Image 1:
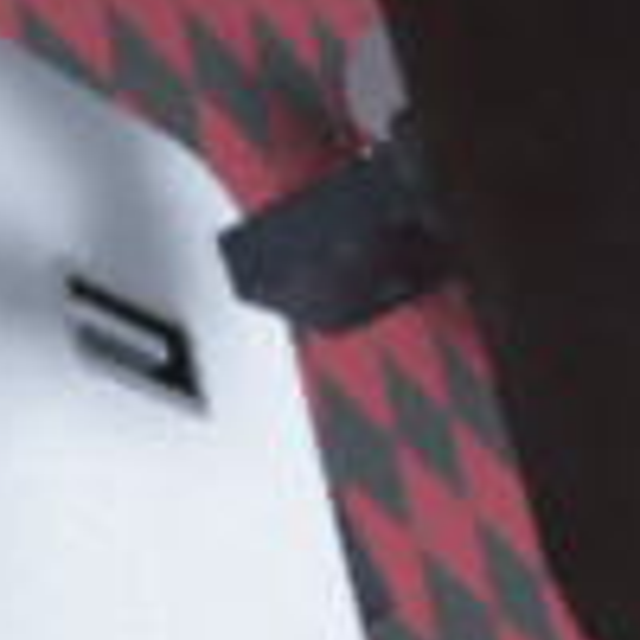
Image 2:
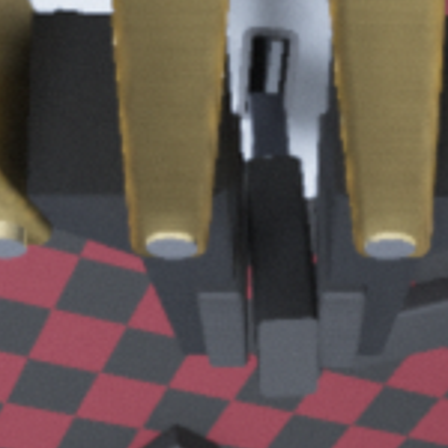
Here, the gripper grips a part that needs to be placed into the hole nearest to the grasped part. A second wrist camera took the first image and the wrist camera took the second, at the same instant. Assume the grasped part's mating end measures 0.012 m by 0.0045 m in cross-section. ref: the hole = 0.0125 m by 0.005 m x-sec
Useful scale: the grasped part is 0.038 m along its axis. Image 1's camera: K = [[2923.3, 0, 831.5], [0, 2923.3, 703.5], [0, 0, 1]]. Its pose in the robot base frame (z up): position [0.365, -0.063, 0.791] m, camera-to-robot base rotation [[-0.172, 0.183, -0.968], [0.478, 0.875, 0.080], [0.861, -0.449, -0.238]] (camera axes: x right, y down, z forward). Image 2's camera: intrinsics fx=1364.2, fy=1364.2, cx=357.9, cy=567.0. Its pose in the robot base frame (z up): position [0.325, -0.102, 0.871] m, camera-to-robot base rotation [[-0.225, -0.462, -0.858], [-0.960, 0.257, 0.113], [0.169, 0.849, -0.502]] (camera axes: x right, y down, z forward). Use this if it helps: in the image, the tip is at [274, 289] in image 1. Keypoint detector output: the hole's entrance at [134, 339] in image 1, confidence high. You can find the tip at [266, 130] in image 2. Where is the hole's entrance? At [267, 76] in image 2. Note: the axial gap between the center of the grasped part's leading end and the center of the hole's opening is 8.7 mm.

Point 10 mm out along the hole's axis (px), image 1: [282, 275]
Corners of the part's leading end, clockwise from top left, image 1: [209, 232], [310, 274], [335, 343], [235, 305]
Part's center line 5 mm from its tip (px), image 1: [348, 252]
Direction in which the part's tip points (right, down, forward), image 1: [-0.89, 0.39, 0.26]
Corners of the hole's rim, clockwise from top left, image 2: [251, 33], [291, 37], [282, 116], [244, 113]
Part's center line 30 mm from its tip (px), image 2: [284, 307]
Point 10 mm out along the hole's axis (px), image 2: [267, 129]
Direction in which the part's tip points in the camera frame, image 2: [-0.10, -0.85, 0.51]
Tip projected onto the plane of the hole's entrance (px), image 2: [266, 84]
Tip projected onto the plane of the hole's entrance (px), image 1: [146, 344]
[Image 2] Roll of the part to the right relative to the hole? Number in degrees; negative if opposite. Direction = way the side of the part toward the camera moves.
-5.7
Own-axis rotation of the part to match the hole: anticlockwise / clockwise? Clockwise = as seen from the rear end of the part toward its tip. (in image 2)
Clockwise
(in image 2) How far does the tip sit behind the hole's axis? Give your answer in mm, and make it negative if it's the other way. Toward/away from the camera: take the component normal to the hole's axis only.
1.2
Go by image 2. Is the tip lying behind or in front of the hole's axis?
Behind
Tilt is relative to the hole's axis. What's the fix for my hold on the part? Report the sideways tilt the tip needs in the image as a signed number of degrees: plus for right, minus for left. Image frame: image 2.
3.7°
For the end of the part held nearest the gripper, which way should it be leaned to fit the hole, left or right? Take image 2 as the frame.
left
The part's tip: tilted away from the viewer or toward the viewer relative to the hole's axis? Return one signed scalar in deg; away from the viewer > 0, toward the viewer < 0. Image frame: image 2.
-0.4
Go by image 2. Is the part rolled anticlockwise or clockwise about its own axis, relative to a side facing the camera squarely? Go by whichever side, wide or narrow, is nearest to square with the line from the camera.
Clockwise
